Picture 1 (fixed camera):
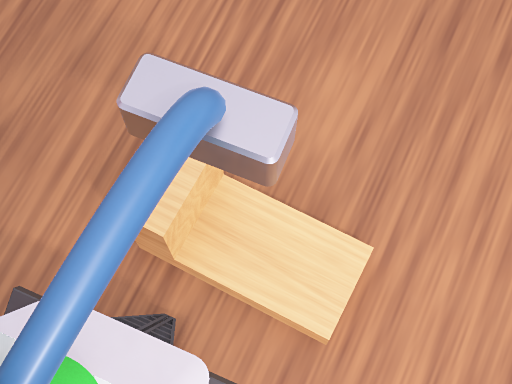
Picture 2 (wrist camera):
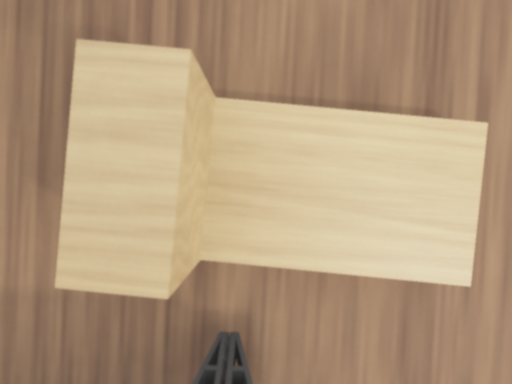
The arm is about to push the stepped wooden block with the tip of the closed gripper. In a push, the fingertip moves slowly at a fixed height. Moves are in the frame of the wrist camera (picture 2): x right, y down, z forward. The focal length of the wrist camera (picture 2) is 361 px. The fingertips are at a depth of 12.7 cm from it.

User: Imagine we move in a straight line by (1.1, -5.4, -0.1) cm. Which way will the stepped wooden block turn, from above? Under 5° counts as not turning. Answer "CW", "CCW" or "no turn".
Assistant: no turn
